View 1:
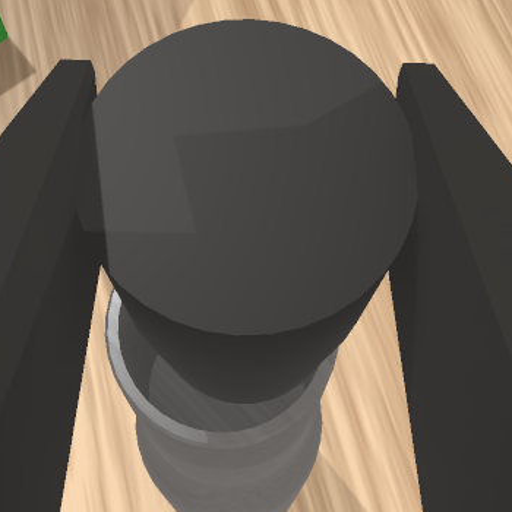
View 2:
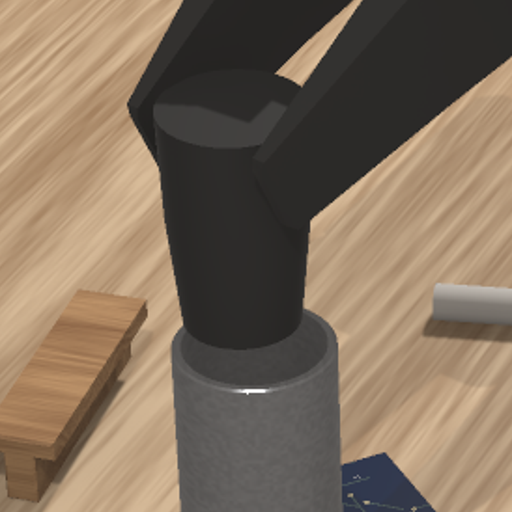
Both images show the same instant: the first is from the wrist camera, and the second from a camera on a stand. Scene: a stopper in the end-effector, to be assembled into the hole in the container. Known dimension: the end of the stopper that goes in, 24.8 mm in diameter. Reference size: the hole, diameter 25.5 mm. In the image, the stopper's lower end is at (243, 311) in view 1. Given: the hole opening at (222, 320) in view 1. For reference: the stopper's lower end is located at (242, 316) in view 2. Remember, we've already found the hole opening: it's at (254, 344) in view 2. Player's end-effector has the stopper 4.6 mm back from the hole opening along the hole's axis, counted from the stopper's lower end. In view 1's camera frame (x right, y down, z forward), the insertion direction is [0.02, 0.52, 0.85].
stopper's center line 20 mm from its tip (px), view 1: (243, 254)
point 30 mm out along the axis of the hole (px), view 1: (216, 233)
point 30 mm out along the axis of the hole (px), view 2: (247, 195)
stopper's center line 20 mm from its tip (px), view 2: (237, 217)
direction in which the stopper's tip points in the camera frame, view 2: [0.03, 0.82, 0.57]
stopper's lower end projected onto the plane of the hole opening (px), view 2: (243, 338)
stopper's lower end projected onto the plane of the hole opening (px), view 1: (243, 321)
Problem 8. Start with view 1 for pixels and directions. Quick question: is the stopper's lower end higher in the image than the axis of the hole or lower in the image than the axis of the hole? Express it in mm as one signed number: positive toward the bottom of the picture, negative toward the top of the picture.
0
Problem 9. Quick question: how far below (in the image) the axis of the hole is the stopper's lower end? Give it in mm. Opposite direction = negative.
0
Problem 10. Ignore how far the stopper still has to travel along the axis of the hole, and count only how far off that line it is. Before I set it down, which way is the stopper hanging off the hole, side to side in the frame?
Right
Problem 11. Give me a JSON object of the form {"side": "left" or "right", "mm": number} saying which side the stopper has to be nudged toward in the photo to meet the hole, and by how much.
{"side": "left", "mm": 3}
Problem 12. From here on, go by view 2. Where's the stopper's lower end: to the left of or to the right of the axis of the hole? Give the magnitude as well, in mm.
2 mm left
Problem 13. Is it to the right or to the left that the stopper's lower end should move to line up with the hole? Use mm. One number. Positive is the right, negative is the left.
2
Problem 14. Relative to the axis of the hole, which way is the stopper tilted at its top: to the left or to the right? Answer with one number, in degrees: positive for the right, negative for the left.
0
